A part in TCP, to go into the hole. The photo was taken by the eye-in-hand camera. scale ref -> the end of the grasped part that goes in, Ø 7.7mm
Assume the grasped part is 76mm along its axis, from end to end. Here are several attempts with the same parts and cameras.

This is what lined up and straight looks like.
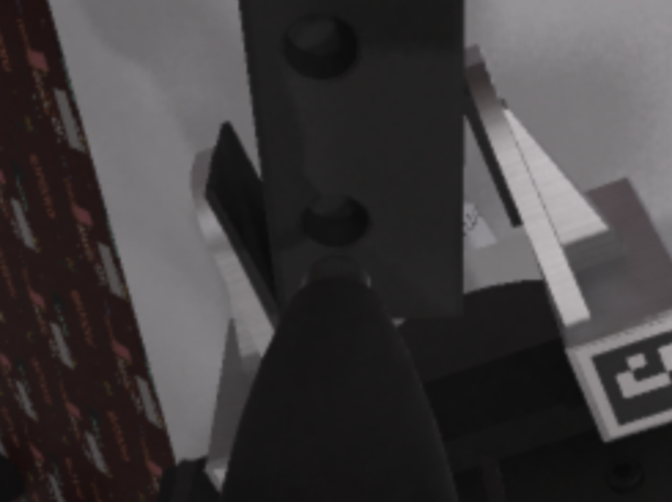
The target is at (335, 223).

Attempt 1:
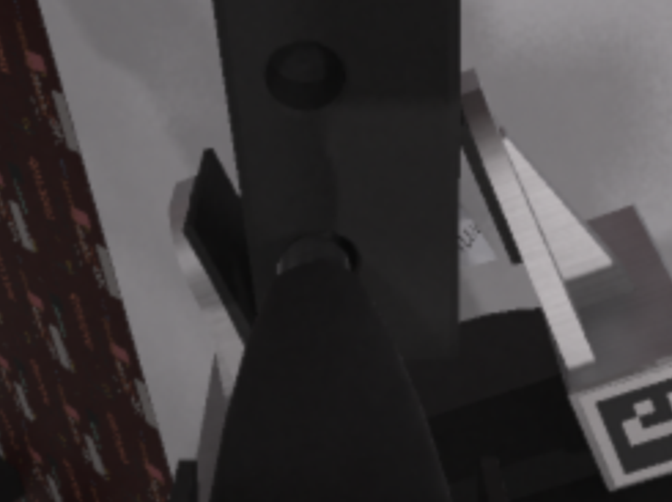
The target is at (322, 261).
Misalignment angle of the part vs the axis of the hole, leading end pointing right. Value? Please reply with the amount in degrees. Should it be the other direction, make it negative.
-3
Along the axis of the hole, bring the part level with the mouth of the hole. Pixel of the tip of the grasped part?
(313, 249)

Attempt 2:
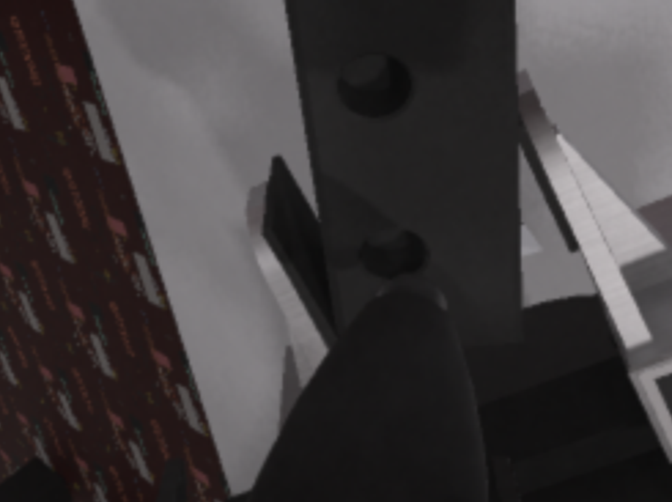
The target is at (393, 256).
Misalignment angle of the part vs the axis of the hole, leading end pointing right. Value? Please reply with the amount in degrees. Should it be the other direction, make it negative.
+11
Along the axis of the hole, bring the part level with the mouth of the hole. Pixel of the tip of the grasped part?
(408, 245)

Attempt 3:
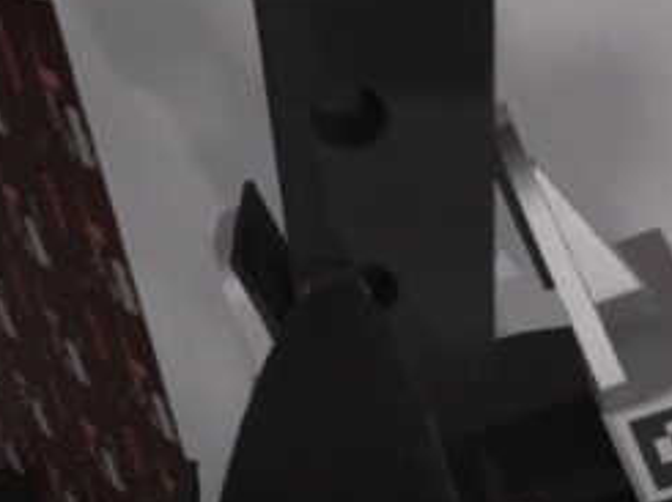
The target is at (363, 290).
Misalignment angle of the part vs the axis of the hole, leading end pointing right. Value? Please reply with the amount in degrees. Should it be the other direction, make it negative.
0
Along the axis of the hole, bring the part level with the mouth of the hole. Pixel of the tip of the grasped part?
(335, 269)

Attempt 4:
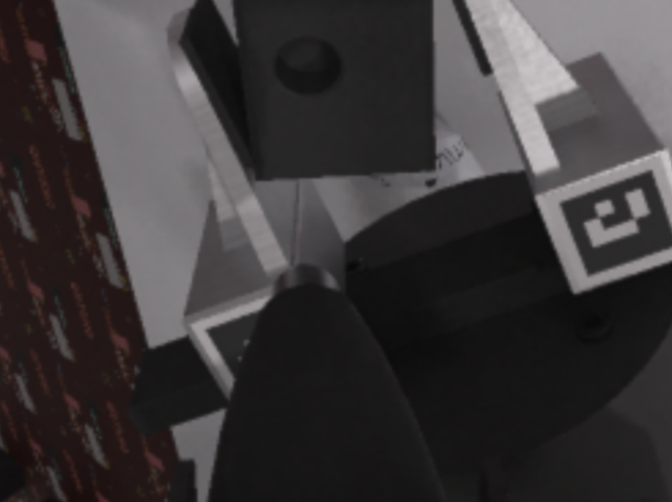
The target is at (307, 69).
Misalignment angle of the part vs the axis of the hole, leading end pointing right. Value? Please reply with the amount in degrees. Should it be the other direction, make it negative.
-5
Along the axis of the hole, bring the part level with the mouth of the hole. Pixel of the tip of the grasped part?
(307, 173)

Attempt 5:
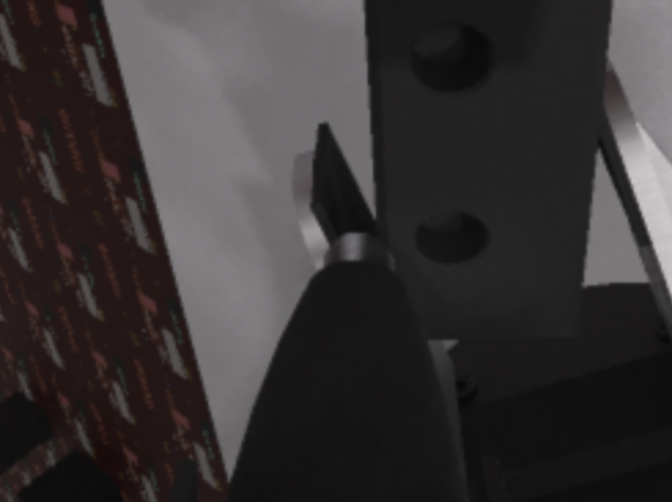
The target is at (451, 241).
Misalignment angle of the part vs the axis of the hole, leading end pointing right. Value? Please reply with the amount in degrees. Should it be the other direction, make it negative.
+2
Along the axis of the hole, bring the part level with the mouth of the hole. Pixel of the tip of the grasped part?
(358, 236)

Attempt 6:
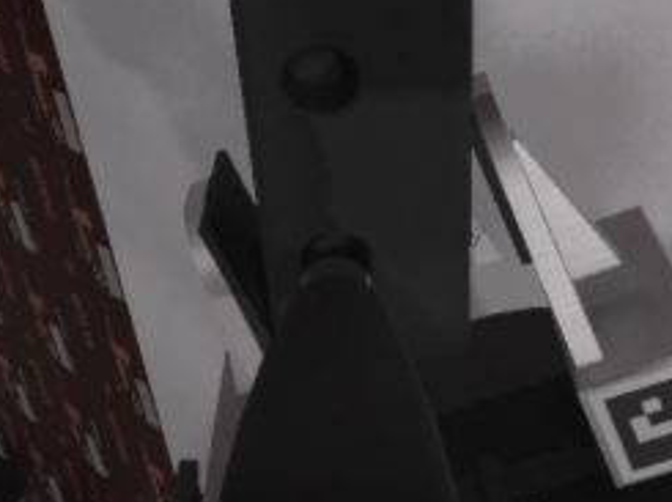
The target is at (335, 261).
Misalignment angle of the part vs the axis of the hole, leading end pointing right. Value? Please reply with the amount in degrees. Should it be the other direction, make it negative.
0
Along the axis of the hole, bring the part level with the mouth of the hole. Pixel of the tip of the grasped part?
(335, 261)

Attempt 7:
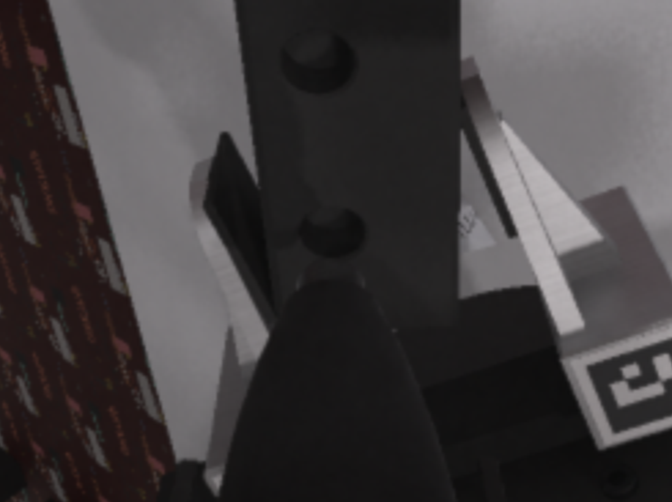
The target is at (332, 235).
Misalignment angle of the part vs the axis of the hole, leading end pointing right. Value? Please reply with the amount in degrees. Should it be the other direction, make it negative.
-1
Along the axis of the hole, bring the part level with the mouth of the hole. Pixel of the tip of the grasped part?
(329, 224)
